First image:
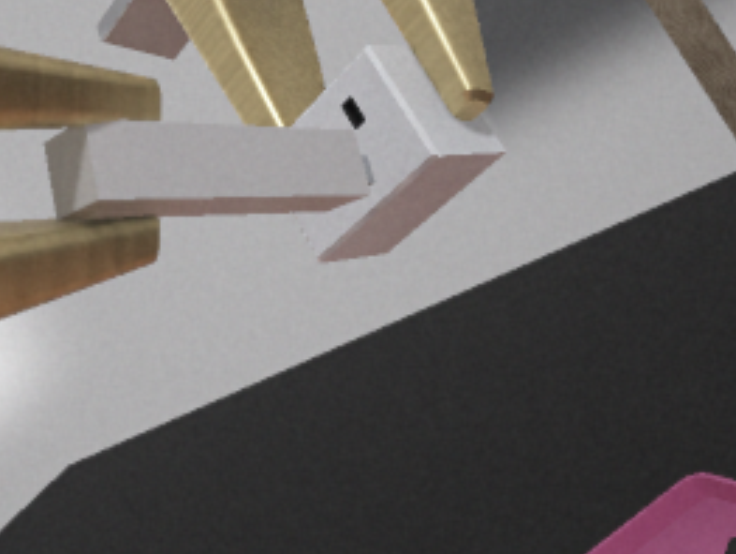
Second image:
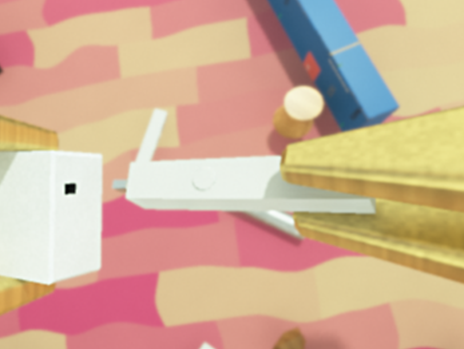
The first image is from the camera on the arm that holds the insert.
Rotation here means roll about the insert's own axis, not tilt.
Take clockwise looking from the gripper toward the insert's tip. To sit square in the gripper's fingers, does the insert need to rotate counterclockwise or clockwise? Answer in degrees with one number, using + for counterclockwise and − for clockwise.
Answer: -22
